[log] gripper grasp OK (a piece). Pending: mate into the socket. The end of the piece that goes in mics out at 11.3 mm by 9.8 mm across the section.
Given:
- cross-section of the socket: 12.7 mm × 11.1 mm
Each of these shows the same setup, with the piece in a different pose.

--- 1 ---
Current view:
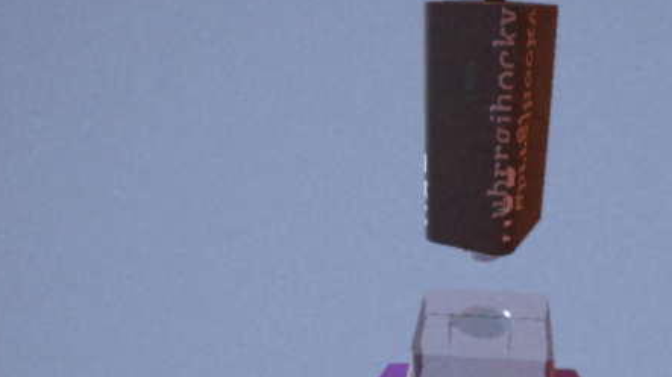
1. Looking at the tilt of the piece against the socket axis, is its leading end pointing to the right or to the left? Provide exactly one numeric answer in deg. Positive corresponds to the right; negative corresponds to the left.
-1

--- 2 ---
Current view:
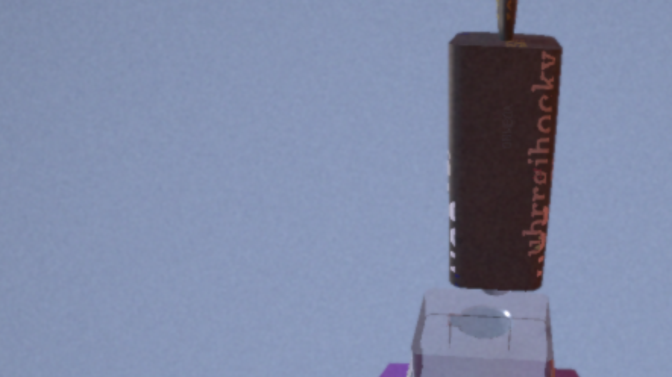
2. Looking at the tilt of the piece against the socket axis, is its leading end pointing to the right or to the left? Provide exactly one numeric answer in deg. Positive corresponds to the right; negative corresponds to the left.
0

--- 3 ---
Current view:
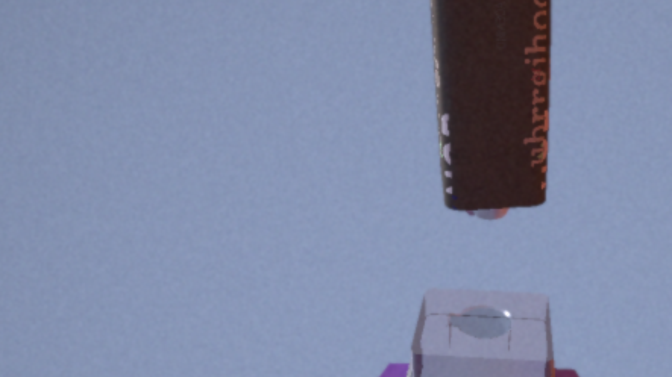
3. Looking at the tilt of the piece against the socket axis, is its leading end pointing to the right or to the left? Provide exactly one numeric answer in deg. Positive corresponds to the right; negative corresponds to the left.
3

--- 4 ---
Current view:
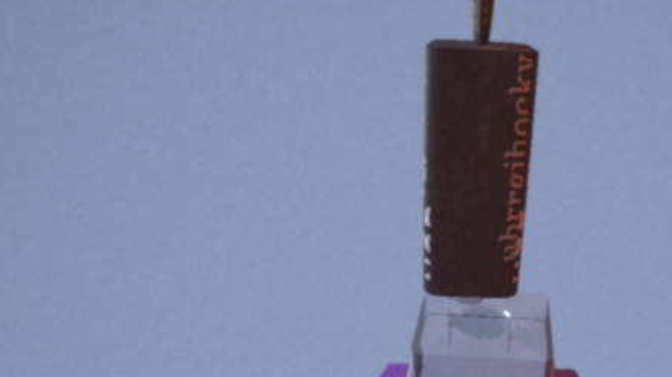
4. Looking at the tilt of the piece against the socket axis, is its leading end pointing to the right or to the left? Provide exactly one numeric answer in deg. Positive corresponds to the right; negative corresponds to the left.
-2

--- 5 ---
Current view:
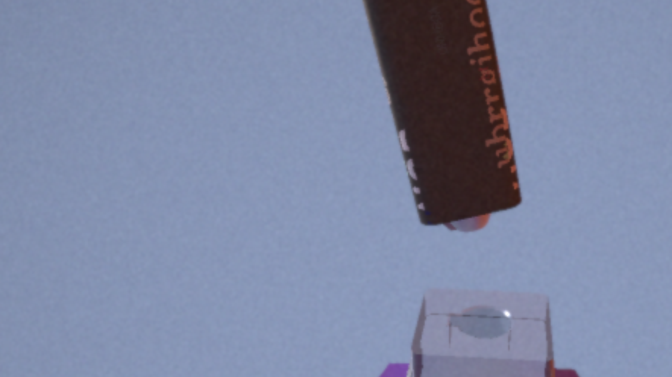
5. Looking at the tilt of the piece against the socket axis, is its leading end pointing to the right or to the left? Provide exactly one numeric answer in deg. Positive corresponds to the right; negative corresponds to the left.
12

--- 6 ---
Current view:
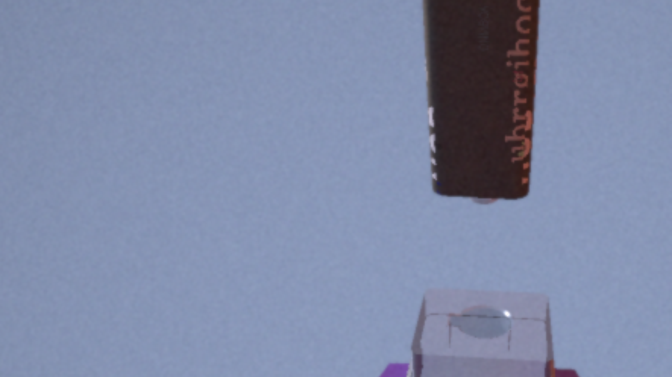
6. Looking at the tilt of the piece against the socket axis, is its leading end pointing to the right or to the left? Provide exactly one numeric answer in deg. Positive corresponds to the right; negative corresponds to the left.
1
